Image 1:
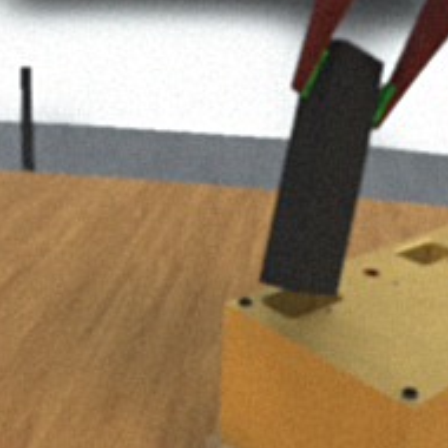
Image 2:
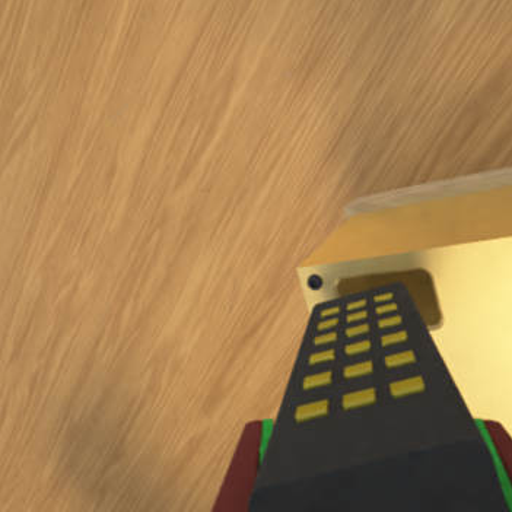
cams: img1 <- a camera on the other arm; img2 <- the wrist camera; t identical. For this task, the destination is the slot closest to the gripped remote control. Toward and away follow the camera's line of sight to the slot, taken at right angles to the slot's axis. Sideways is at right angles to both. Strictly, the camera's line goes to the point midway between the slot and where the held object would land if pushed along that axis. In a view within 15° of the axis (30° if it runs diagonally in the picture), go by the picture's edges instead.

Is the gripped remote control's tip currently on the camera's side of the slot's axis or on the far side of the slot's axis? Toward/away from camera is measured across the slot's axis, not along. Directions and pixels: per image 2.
far side

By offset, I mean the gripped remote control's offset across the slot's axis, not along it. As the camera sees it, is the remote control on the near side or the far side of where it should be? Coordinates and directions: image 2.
the far side

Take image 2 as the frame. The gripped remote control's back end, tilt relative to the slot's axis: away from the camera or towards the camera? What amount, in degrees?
19° towards

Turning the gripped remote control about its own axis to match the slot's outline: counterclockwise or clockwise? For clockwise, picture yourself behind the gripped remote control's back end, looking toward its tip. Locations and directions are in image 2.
clockwise

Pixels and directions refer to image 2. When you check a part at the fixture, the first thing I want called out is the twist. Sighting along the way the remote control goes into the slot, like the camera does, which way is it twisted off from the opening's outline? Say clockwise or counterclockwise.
counterclockwise

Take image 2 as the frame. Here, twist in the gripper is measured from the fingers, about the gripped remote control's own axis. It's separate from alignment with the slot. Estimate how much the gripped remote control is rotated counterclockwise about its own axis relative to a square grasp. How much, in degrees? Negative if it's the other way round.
16

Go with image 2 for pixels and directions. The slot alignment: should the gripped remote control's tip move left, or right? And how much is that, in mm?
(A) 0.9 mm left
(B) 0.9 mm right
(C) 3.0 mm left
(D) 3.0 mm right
D
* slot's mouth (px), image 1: (303, 298)
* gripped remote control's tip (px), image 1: (298, 289)
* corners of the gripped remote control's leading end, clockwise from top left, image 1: (255, 281), (304, 286), (339, 296), (291, 292)
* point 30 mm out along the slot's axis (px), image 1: (310, 227)
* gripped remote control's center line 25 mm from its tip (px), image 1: (312, 225)
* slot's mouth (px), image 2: (386, 303)
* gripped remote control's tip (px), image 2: (365, 320)
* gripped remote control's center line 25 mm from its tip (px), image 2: (367, 347)
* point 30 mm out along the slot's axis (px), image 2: (359, 353)
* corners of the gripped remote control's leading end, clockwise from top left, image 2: (310, 305), (404, 280), (421, 336), (325, 361)
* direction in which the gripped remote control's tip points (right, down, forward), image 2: [0.09, 0.03, 1.00]
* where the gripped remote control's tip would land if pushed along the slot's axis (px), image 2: (370, 311)
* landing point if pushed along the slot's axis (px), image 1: (297, 304)

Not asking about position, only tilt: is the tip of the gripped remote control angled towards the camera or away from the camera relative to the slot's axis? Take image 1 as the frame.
towards

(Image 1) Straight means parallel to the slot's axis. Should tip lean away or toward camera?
away
